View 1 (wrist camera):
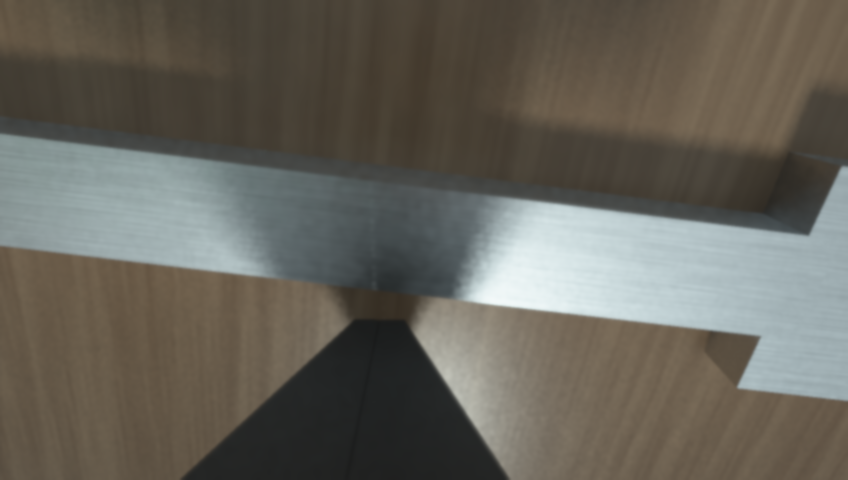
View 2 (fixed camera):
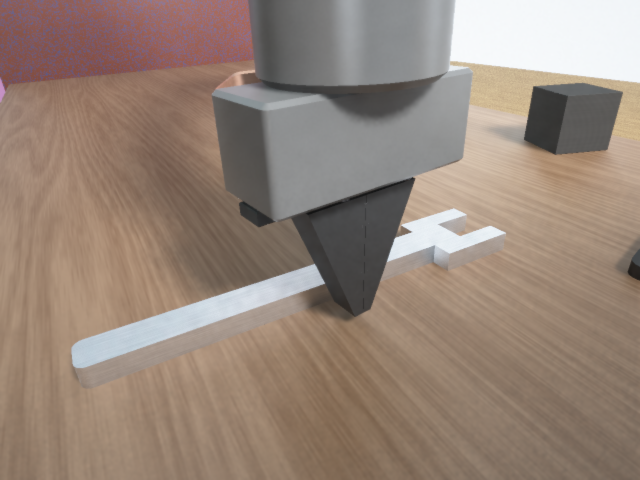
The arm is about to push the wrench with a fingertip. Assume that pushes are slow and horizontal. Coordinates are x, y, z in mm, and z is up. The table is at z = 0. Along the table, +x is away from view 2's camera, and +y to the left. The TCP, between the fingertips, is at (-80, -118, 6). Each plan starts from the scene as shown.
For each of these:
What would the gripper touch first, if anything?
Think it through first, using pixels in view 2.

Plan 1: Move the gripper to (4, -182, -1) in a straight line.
Path of the gripper's tip: (352, 306) to (439, 236)
Height above the table: 6 mm to -1 mm
After 22 mm, a finger hits the wrench at (375, 265).
Answer: The wrench

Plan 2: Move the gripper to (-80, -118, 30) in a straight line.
Path of the gripper's tip: (352, 306) to (352, 266)
Height above the table: 6 mm to 30 mm
Nothing is in the way.
Answer: Nothing

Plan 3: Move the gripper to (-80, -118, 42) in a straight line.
Path of the gripper's tip: (352, 306) to (351, 242)
Height above the table: 6 mm to 42 mm
Nothing is in the way.
Answer: Nothing

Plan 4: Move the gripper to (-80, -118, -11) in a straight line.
Path of the gripper's tip: (352, 306) to (352, 332)
Height above the table: 6 mm to -11 mm
After 6 mm, a finger hits the table at (344, 309).
Answer: The table

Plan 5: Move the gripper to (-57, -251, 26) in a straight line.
Path of the gripper's tip: (352, 306) to (605, 241)
Height above the table: 6 mm to 26 mm
Nothing is in the way.
Answer: Nothing
